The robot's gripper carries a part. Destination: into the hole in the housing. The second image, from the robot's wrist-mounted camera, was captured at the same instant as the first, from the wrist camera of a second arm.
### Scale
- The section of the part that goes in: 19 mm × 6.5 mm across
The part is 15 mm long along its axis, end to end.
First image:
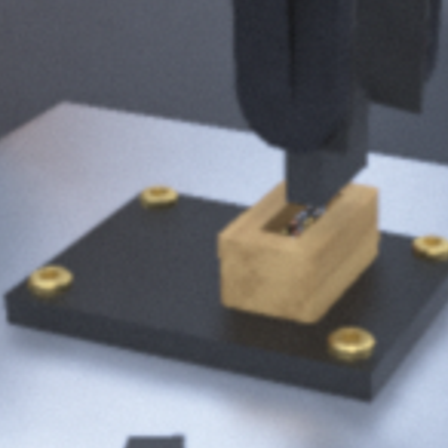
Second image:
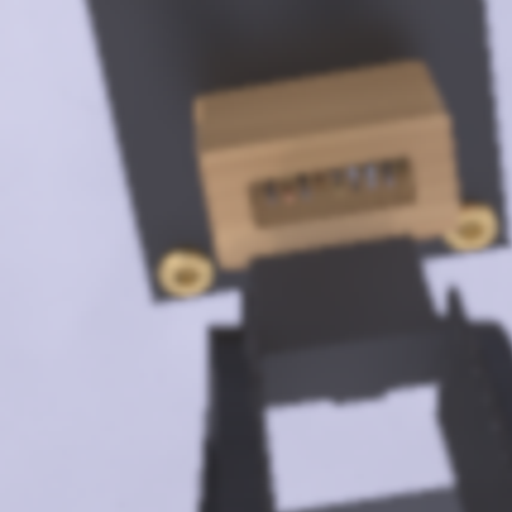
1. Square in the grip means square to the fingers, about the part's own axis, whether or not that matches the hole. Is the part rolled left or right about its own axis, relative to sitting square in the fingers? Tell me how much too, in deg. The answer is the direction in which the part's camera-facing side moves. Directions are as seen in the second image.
Left, 9°
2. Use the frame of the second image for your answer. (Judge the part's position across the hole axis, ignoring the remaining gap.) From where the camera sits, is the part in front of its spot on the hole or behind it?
behind
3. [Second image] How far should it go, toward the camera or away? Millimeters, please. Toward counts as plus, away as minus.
+4.9 mm
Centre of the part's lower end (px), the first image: [327, 184]
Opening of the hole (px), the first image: [302, 211]
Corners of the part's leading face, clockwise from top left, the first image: [283, 202], [332, 160], [369, 166], [322, 210]
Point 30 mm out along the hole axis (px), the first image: [301, 23]
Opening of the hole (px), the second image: [332, 193]
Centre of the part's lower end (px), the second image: [333, 265]
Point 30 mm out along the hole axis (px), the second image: [382, 402]
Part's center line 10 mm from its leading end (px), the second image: [347, 332]
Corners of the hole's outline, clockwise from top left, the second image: [245, 181], [411, 154], [417, 204], [254, 231]
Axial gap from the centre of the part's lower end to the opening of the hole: 6.0 mm
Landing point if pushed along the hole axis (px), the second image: [325, 230]
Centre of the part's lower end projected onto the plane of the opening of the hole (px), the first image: [327, 220]
